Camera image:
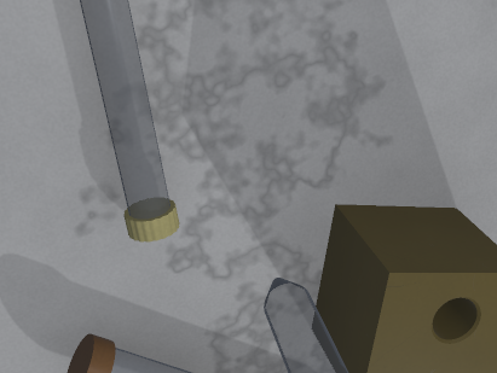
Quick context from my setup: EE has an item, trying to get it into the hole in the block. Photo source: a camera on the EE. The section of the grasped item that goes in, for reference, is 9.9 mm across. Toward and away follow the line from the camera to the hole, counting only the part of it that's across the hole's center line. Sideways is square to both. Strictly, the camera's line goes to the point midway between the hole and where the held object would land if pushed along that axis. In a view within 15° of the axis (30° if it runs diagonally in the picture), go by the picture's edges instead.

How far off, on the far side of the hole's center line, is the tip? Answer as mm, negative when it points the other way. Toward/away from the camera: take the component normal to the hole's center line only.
-39.0
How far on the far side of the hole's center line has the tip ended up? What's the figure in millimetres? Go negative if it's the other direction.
-39.0
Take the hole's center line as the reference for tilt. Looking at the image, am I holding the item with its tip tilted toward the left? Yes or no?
No
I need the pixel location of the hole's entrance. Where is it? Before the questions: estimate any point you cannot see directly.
(456, 320)
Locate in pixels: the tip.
(277, 282)
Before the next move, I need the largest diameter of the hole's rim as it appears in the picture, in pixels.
49
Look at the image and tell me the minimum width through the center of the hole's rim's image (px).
37
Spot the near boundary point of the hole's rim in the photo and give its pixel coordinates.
(446, 304)
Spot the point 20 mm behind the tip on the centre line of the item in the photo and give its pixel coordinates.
(300, 334)
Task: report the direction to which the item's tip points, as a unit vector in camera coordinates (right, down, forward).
[-0.24, -0.40, 0.88]
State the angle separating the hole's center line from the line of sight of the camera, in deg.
42.7
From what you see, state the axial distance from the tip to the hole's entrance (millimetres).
1.2
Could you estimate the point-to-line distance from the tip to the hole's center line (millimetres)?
47.9
